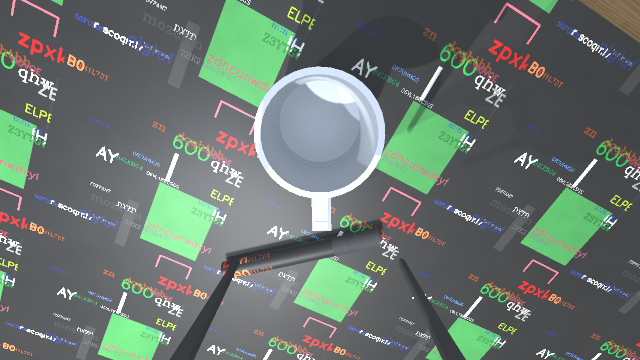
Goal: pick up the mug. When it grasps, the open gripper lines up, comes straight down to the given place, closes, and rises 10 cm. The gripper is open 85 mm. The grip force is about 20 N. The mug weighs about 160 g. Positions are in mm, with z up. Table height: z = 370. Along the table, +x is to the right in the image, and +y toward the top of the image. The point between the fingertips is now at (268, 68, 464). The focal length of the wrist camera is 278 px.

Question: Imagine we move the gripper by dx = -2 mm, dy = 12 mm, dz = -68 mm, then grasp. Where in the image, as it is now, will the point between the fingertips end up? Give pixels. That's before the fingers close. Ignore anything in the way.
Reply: (317, 194)

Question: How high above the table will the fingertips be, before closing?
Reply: 26 mm

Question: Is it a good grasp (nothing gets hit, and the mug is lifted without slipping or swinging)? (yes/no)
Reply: yes

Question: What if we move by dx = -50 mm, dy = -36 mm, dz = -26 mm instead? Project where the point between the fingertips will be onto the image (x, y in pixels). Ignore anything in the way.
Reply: (243, 286)

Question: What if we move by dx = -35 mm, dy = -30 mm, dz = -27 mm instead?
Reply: (266, 276)

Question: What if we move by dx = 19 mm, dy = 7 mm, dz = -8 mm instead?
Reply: (354, 241)

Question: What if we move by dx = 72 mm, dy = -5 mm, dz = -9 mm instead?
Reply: (446, 260)
